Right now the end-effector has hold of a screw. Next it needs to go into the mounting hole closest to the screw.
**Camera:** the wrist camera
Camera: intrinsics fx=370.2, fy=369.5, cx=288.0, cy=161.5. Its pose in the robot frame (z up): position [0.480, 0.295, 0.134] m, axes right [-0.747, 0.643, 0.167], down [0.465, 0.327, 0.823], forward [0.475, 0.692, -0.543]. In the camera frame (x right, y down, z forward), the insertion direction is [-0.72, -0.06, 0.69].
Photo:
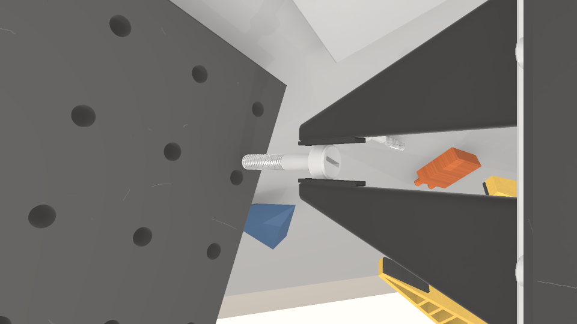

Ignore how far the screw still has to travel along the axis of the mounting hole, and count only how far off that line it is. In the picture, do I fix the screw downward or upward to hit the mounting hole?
Fix it downward in the picture.
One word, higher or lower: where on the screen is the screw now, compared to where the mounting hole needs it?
higher
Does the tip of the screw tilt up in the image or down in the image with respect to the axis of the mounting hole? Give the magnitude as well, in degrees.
Down, 3.8°
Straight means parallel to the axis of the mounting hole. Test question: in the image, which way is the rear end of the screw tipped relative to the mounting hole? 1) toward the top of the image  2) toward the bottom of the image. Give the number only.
1
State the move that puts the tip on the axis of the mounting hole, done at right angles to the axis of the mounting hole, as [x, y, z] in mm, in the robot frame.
[3.8, -0.8, 5.8]
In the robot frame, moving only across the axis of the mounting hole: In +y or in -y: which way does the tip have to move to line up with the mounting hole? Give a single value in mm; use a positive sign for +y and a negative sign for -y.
-0.8
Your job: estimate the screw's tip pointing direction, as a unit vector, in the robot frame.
[0.88, -0.04, -0.48]
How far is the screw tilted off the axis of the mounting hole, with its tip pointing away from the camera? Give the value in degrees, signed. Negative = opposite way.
-3.4
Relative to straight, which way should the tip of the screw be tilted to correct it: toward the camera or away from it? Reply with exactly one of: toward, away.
away
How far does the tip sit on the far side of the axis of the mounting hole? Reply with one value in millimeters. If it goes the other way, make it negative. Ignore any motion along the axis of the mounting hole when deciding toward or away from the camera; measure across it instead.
2.3
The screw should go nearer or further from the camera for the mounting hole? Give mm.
Nearer, 2.3 mm.
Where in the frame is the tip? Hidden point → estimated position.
(247, 161)
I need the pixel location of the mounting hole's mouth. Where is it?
(236, 177)
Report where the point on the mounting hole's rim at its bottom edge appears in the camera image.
(235, 185)
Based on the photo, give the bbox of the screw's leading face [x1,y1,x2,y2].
[241, 154, 252, 169]
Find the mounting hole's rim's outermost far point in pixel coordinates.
(243, 178)
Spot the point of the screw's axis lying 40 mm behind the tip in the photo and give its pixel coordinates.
(332, 161)
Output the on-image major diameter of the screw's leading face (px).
15 px
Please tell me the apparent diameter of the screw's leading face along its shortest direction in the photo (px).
11 px
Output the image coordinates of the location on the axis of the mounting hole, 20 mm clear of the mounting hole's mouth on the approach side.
(271, 182)
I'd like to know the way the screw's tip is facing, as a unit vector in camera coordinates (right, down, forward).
[-0.76, 0.00, 0.65]
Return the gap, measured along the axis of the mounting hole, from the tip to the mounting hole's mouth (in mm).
2.3 mm
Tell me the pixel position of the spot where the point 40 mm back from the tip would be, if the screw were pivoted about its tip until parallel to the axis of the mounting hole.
(327, 169)
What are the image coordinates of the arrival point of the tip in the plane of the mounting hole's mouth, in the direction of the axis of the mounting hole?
(243, 161)
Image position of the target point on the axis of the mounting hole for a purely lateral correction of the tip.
(240, 178)
